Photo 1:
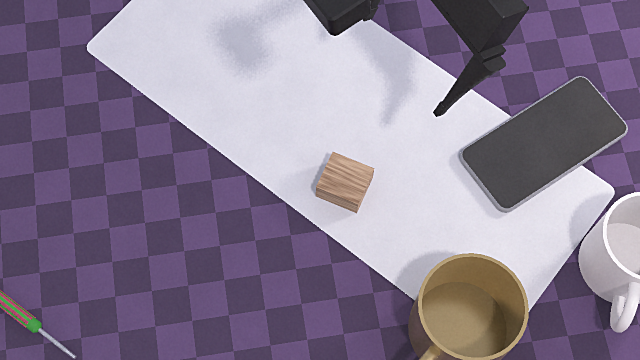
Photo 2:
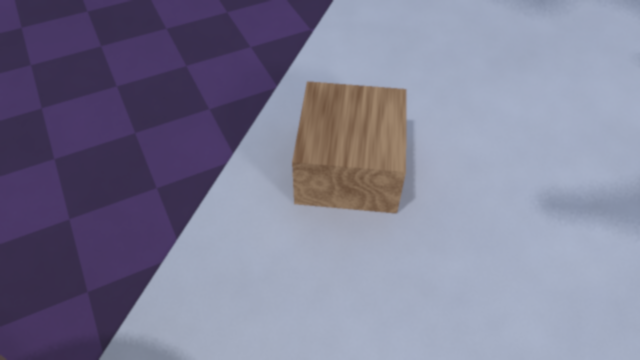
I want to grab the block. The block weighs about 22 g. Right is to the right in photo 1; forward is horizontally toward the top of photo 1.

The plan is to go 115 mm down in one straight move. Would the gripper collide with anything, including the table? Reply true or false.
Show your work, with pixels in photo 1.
Path of the gripper's tip: (401, 64) to (389, 125)
Height above the table: 156 mm to 41 mm
Nothing is in the way.
Answer: false
